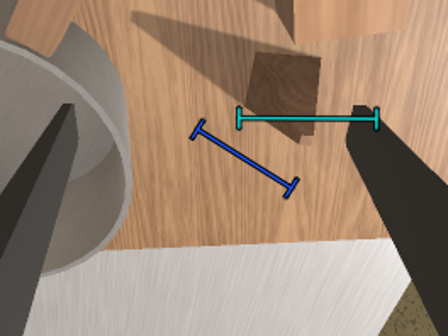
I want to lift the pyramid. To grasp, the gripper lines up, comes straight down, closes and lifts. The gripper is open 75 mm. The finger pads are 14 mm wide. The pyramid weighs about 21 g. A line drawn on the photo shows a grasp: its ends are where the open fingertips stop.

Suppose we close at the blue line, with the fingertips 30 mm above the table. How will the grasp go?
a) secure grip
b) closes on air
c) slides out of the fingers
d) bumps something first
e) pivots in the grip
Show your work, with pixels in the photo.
Open fingertips: (197, 129) and (291, 188)
Way in: clear.
Between the pads: nothing. They close 21 mm to the side of it.
Answer: b
